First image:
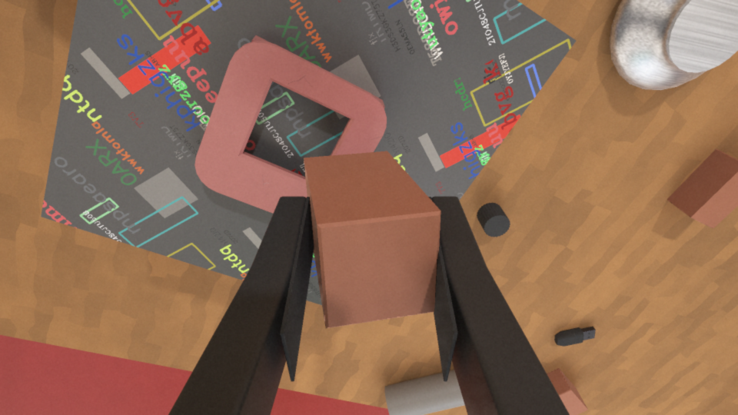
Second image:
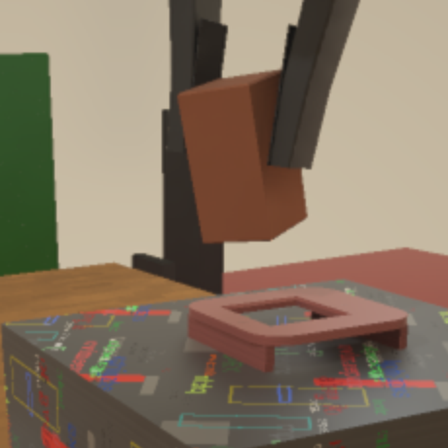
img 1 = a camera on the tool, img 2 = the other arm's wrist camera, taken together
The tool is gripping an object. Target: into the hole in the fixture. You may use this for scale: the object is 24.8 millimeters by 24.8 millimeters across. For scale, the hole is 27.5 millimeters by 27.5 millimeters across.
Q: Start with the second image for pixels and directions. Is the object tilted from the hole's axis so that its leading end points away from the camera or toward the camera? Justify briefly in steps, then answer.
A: If it were straight, the object would be seen about 81° from end-on
It's seen about 77° from end-on
Its rear end leans 81 - 77 = 4° toward the camera, so its leading end points away from the camera
Answer: away
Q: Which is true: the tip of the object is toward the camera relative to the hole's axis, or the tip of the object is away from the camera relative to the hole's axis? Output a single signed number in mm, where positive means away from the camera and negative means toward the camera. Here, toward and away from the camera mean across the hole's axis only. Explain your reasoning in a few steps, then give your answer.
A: The second image: leading end at (255, 231), hole at (284, 310)
The first image: leading end at (347, 192), hole at (295, 137)
Let g be the gap along the axis, d the offset away from the second image's camera, and s the offset to the right in the second image
s ≈ -9.7 mm
In the second image it looks 24.9 mm out along the axis: 0.97 g + 0.23 d = 24.9
In the first image it looks 18.1 mm across the axis (right is positive): 0.67 d - 0.74 s = 18.1
Solving: g = 21.8 mm, d = 16.3 mm
Answer: 16.3
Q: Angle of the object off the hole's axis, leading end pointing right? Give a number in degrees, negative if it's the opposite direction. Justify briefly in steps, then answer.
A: Leading end at (255, 231)
30 mm back along its center line: (241, 135)
If it were straight, that would be at (258, 133)
The difference has a component of 16.9 px left
At about 3.26 px/mm, that's 16.9 / 3.26 = 5.2 mm
Its rear end leans asin(5.2 / 30) = 10° that way, so its leading end points right
Answer: 10
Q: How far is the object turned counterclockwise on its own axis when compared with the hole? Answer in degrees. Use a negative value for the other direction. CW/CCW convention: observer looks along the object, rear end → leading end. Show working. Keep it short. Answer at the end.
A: Across its leading end, its midline runs from (224, 232) to (288, 229)
Matched to the hole, that would run from (236, 227) to (276, 235)
So it's rolled about 29° counterclockwise
Answer: 29
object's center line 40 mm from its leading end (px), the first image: (375, 257)
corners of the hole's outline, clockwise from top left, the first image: (272, 82), (350, 119), (316, 185), (242, 154)
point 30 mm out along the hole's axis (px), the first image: (288, 180)
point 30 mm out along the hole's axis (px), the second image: (288, 212)
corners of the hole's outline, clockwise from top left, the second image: (224, 306), (296, 297), (347, 314), (271, 325)
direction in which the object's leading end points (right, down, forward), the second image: [0.20, 0.89, 0.41]
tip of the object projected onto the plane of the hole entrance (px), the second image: (254, 298)
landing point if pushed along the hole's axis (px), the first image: (345, 161)
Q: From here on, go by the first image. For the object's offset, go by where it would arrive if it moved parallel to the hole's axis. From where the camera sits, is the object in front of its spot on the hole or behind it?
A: behind
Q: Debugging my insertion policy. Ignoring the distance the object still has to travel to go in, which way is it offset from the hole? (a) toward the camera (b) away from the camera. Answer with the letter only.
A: b
